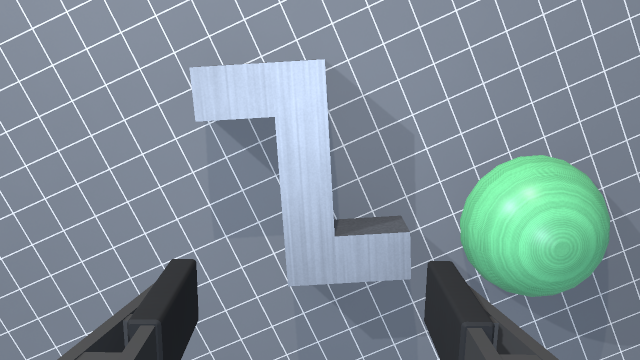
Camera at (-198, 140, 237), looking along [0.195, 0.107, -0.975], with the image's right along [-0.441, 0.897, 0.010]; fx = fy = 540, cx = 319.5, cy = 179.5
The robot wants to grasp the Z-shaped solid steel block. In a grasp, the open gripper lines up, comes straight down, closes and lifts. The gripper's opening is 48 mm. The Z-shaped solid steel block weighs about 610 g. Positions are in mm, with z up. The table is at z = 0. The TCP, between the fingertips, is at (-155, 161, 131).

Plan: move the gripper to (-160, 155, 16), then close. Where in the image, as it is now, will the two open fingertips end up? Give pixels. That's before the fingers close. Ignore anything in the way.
(249, 157) and (364, 159)

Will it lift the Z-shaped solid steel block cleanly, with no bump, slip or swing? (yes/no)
yes
